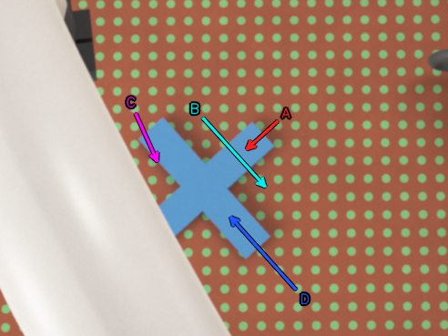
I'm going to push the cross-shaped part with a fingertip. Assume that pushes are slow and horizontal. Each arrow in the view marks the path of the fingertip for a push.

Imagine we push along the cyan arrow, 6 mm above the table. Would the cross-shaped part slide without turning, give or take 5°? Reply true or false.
false
